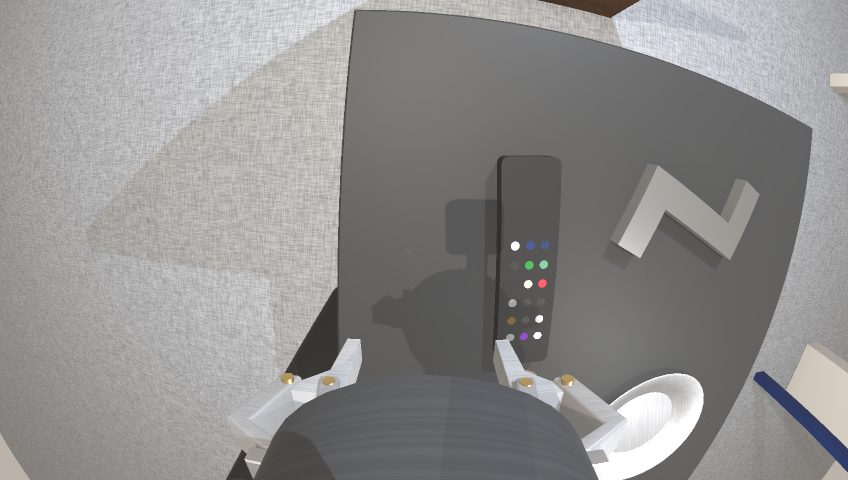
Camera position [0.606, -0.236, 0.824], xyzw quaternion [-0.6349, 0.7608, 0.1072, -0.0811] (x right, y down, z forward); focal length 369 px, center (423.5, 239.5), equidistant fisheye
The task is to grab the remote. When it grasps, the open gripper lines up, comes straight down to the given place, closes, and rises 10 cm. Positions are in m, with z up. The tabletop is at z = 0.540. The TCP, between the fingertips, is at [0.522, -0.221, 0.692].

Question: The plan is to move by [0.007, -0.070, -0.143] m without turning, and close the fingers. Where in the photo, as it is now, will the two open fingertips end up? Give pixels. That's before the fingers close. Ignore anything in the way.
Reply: [479, 226] and [548, 227]

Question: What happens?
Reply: A finger hits the remote on the way in.
